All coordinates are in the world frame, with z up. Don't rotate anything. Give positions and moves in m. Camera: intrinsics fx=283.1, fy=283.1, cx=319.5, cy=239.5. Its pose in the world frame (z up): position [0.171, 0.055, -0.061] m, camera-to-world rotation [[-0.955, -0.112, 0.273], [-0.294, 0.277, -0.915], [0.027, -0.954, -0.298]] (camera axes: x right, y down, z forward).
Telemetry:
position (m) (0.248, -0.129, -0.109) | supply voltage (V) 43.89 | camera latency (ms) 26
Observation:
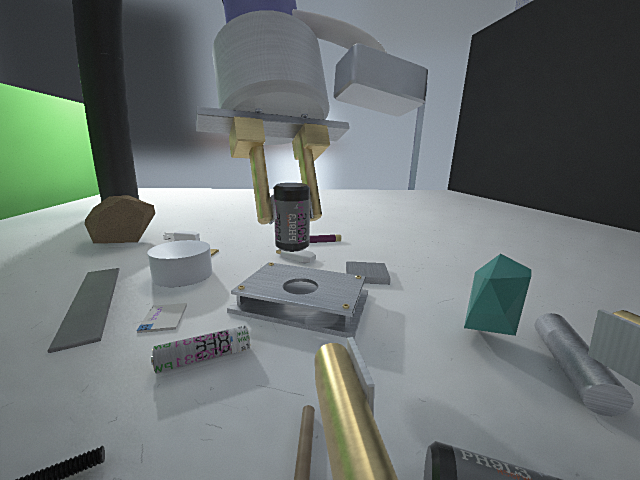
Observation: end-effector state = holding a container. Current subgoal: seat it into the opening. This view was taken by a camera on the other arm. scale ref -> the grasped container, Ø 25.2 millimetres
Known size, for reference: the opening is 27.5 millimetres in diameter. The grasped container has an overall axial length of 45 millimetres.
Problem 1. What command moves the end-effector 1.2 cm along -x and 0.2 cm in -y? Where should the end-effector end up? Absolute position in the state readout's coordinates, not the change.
(0.236, -0.131, -0.109)
